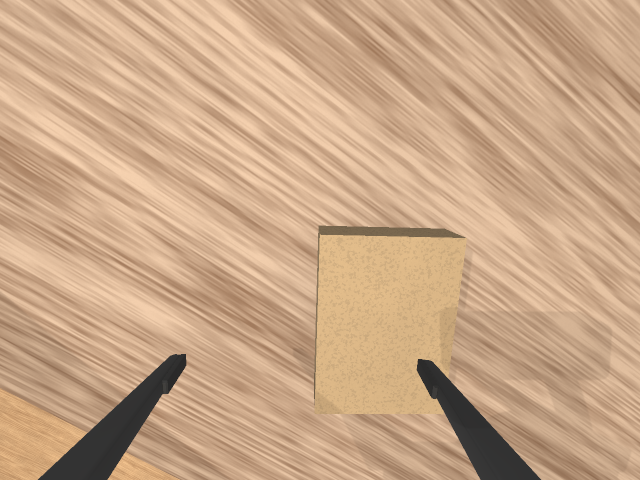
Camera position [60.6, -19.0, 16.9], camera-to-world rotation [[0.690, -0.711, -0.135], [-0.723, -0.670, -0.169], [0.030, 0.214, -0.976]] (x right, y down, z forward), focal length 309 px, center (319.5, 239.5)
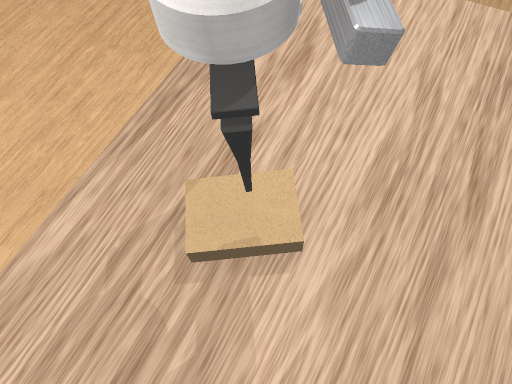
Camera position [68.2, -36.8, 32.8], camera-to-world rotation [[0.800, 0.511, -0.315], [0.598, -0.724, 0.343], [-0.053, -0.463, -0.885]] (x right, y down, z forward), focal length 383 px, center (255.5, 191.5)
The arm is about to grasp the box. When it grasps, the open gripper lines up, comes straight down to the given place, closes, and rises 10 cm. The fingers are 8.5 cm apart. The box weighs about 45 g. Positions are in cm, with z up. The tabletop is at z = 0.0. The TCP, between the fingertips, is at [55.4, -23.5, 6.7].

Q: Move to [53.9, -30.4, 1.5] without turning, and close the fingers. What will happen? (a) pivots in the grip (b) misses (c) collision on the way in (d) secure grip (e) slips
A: d
